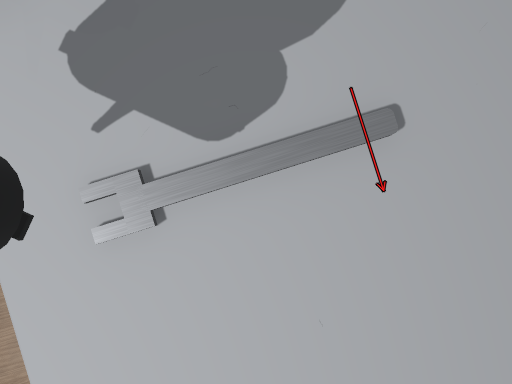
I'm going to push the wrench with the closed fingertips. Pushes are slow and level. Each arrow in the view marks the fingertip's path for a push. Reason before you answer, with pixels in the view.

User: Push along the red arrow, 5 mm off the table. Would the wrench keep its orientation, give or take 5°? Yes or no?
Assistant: Center of mass: (227, 172)
Path: (351, 88) to (383, 190)
Looking along the push, its line passes 107 mm left of the center of mass.
Pushing on the left turns it clockwise.
Answer: No
